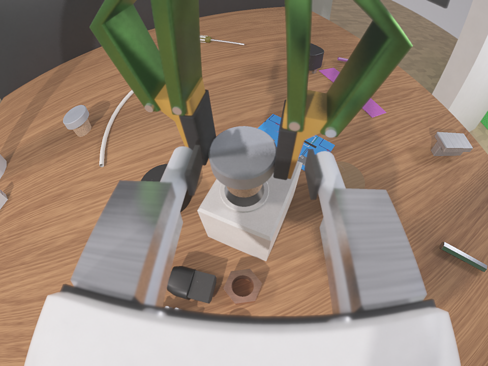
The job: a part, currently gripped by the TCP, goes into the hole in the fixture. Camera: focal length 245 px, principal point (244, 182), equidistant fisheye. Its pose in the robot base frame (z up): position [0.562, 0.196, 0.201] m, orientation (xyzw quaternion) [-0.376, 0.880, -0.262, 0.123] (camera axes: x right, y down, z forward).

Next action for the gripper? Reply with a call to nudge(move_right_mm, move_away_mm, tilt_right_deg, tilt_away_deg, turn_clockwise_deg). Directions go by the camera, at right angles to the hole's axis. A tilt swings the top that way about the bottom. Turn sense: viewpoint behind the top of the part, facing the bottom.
nudge(-0.2, 0.1, 0, 2, 0)
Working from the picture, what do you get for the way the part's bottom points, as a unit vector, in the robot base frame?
[0.02, -0.03, -1.00]
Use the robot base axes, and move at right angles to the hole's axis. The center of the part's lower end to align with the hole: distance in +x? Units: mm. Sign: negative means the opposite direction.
0.2
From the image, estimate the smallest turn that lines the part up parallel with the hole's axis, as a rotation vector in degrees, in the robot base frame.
[2, 1, 0]
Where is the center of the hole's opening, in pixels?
(244, 189)
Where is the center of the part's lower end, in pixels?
(244, 181)
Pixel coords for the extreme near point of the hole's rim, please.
(244, 206)
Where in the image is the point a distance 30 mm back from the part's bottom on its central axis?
(242, 153)
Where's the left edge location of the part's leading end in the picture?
(225, 181)
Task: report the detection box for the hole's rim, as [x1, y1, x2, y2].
[224, 173, 264, 206]
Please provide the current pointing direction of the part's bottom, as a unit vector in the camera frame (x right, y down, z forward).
[0.03, 0.53, 0.85]
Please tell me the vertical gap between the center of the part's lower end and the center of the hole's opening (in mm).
10.5 mm
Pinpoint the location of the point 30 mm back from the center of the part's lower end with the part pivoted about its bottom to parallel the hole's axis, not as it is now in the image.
(243, 151)
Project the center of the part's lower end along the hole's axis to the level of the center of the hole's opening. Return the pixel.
(244, 189)
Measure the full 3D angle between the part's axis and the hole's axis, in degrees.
2°
